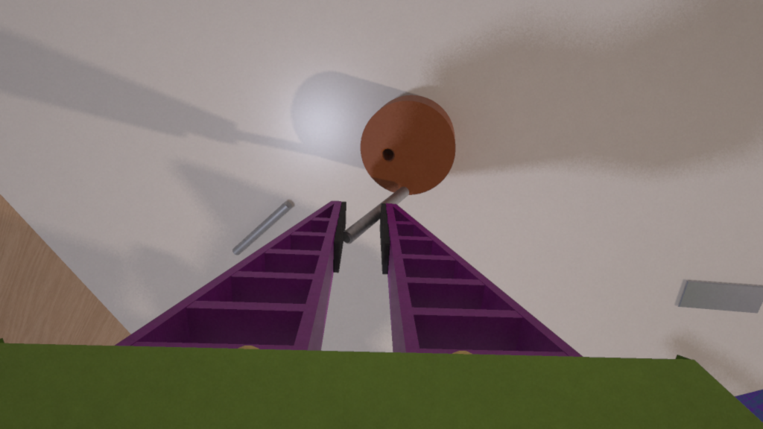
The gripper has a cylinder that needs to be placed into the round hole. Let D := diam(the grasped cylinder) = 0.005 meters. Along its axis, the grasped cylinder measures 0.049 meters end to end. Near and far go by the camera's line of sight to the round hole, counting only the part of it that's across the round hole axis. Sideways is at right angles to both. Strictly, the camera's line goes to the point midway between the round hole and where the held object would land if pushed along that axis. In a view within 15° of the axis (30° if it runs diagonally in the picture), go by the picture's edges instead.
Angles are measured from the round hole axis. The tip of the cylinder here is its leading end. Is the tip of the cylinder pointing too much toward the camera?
Yes
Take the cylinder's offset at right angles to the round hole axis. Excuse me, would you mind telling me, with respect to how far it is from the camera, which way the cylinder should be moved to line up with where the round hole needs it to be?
Nearer the camera
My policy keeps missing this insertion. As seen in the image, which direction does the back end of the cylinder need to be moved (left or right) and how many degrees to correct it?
Right, 17 degrees
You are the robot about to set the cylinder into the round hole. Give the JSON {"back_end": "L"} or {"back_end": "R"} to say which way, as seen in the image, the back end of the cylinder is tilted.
{"back_end": "L"}
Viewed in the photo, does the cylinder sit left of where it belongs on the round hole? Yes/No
No
